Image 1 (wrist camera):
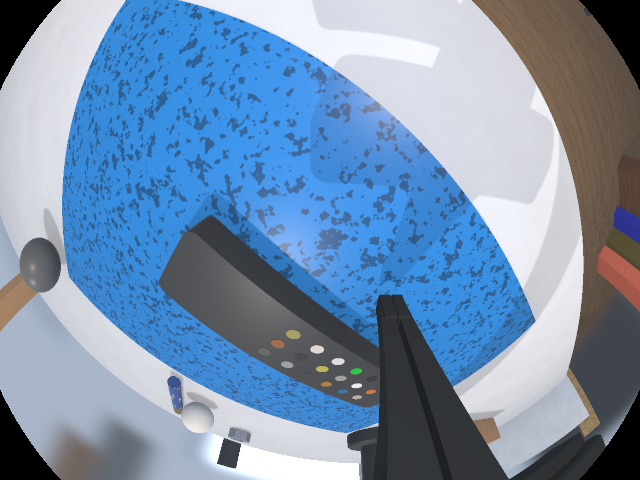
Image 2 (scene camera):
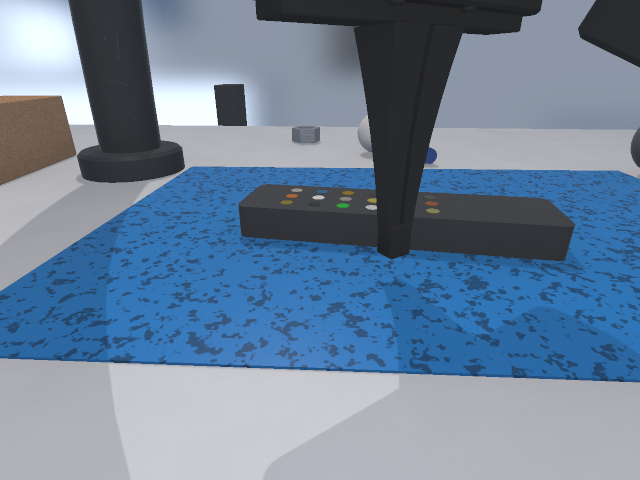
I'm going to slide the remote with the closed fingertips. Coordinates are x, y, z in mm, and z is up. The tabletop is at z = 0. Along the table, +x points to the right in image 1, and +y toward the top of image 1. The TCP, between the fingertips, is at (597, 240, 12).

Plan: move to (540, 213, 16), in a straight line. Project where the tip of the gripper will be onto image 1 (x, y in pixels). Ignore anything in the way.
(270, 342)

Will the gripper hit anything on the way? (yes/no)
yes
